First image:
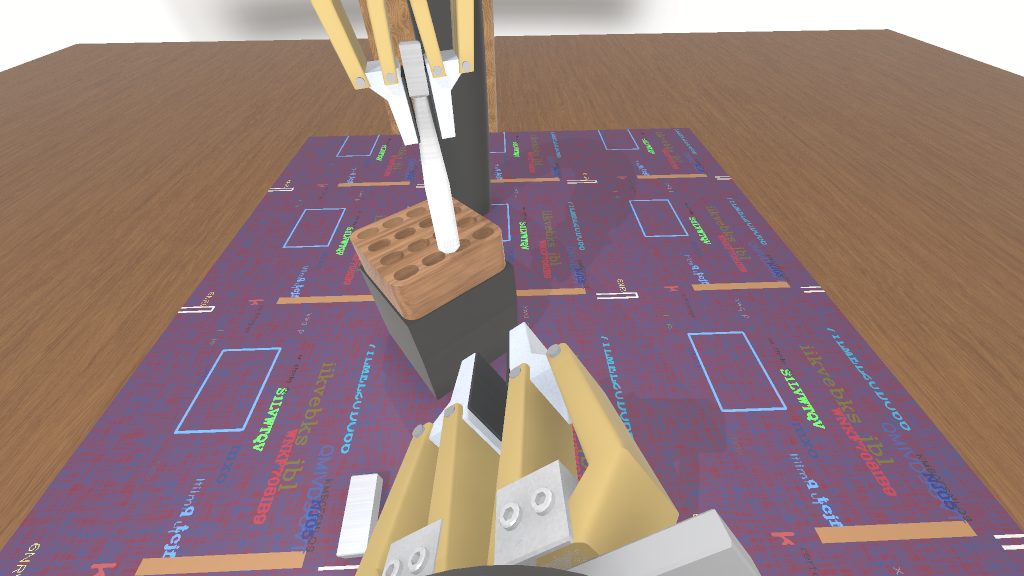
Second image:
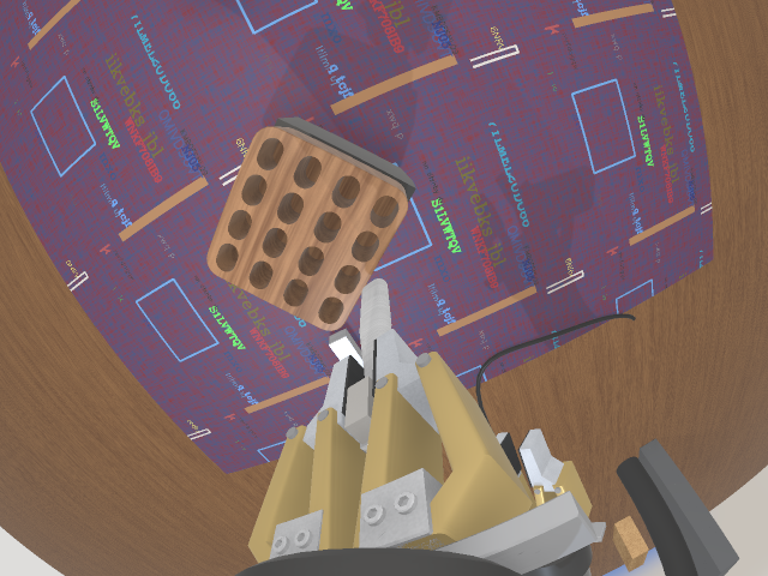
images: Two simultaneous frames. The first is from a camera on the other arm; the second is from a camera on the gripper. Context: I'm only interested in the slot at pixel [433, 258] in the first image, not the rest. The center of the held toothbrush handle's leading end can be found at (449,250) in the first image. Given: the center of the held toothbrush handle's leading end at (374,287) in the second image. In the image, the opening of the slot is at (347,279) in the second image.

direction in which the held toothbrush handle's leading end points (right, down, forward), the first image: [0.04, 0.73, 0.69]
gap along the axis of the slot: 12 mm
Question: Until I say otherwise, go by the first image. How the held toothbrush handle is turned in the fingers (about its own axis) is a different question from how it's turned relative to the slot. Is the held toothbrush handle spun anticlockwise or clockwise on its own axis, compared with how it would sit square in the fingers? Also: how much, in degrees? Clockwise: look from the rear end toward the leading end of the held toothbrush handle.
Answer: 0 degrees
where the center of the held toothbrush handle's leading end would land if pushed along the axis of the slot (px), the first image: (452,262)
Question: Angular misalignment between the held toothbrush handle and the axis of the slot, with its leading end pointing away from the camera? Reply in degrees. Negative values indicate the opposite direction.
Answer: 2
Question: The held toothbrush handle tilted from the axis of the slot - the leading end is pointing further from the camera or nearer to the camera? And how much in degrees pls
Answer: 2 degrees further
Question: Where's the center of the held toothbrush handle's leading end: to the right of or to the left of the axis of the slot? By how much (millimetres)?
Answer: 14 mm right
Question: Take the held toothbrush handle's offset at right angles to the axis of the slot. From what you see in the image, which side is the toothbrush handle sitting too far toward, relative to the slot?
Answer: The right
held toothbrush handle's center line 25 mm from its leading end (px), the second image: (375,303)
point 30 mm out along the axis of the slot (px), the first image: (424,227)
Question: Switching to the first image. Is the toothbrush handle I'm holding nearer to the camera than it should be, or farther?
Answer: It's nearer than it should be.
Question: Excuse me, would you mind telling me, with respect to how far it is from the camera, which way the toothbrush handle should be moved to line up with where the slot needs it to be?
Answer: Farther from the camera
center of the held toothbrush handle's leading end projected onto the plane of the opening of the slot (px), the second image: (375,280)
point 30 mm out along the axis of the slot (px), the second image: (341,298)
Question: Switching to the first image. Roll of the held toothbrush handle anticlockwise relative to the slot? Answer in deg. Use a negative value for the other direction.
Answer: -26
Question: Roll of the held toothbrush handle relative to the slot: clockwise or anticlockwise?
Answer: clockwise
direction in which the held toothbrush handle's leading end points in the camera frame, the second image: [-0.03, -0.37, 0.93]
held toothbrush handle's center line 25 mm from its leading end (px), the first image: (444,223)
